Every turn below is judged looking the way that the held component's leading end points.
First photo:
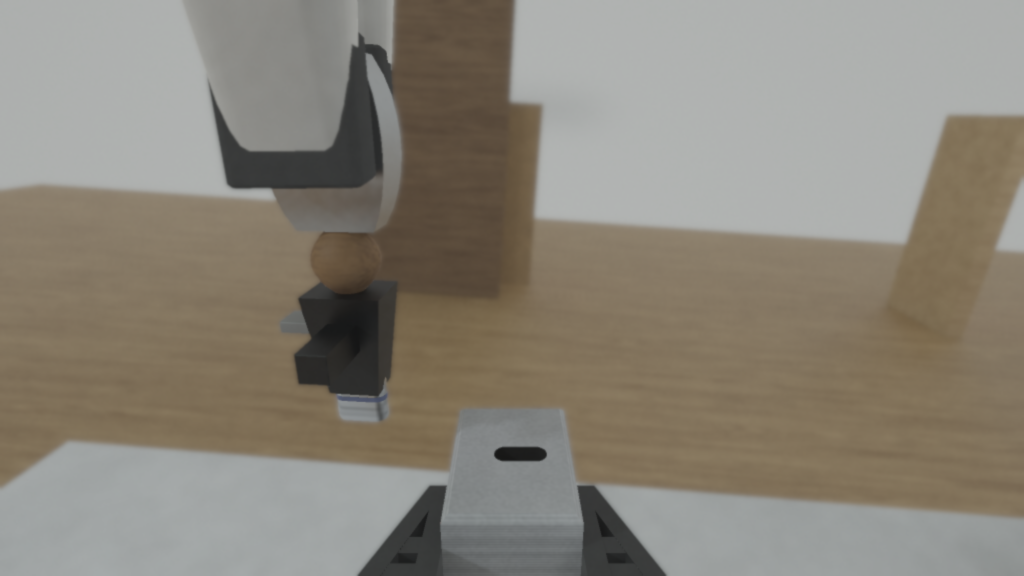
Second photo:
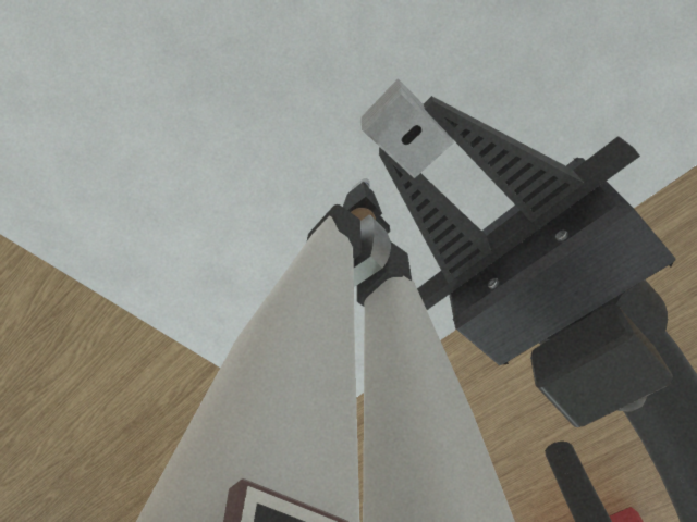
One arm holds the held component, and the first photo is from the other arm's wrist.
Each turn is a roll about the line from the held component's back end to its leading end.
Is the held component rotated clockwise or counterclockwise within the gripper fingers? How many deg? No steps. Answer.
clockwise, 9.7 deg

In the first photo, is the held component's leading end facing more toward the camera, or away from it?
away

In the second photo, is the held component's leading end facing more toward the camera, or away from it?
away
